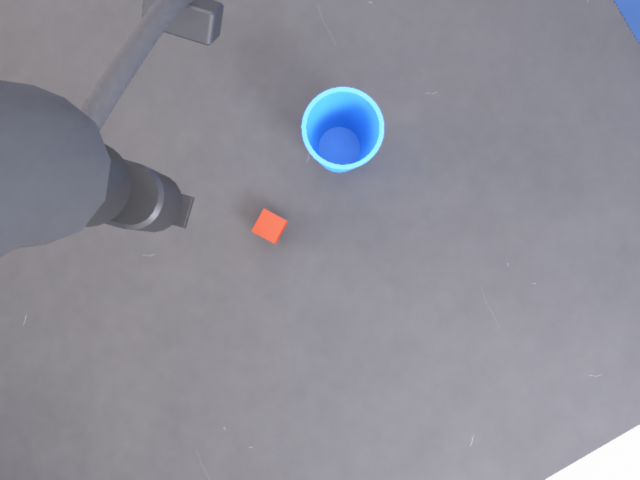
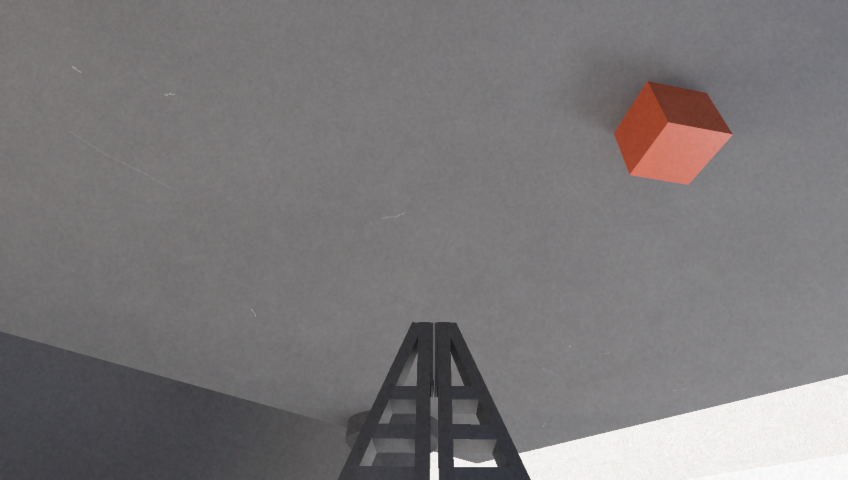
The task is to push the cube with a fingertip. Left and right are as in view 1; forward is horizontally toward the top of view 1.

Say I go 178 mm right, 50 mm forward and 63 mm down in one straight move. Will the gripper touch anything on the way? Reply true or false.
true
